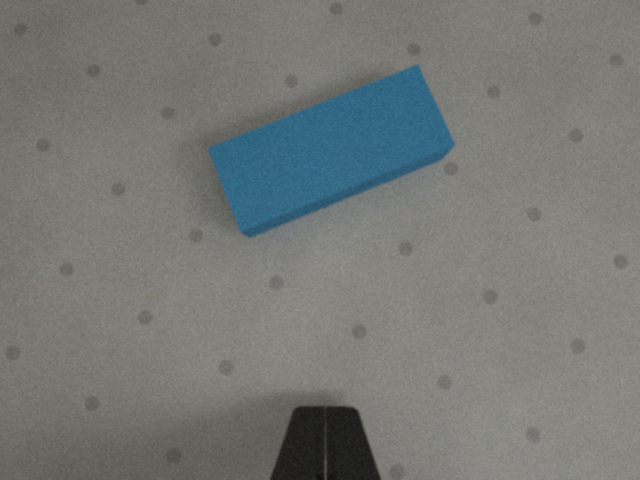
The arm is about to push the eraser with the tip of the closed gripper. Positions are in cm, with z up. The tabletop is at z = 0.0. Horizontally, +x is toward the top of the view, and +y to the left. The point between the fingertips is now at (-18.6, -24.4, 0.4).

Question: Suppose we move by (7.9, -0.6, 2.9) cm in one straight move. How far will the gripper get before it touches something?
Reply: All the way
